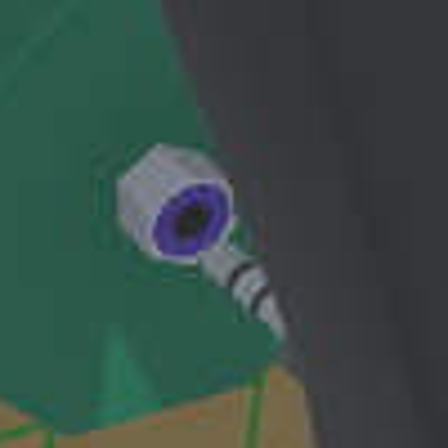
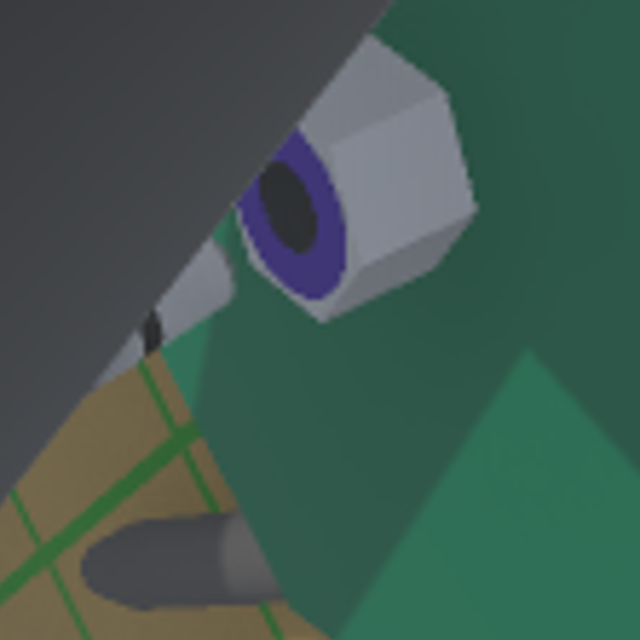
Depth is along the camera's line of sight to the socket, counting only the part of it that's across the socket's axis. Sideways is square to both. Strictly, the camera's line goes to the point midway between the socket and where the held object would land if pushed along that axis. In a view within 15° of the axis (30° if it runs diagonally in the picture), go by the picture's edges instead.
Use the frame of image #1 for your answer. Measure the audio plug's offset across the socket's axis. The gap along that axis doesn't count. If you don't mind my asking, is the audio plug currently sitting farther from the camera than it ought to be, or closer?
farther
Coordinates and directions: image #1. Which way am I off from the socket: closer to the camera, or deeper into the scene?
Deeper into the scene.
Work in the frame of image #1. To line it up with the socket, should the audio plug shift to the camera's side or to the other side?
the camera's side
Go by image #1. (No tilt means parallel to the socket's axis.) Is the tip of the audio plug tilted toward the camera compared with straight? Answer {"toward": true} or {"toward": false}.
{"toward": true}
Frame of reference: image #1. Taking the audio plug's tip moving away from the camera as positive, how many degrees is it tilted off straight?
-6.1°
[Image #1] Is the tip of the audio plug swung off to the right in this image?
No.
